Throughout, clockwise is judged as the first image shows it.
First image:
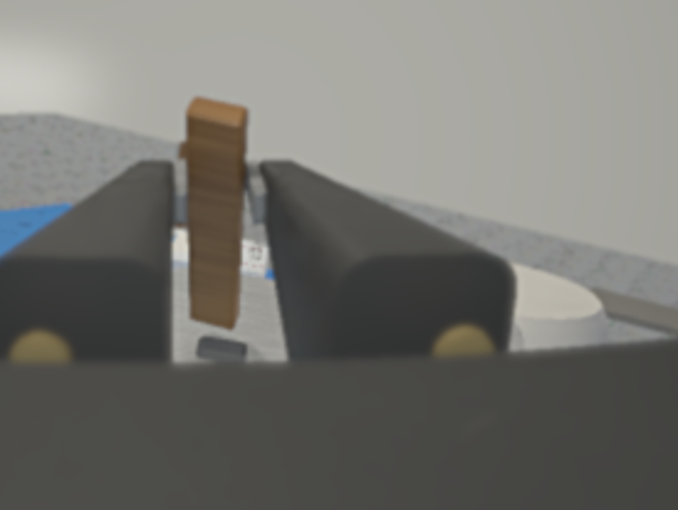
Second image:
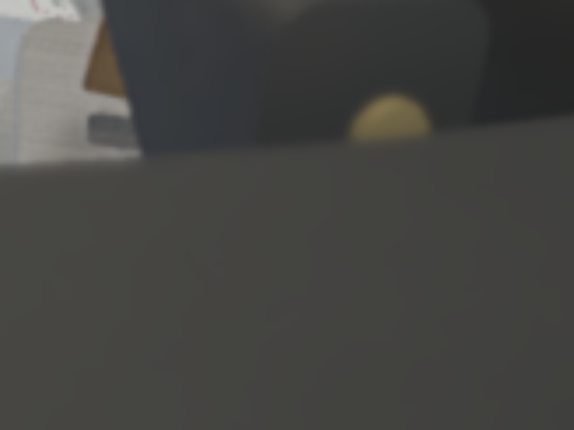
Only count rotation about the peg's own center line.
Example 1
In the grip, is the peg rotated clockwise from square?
yes
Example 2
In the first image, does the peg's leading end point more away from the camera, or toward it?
away
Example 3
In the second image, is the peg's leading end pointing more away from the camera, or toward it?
away
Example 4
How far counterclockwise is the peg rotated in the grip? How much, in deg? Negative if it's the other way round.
-20
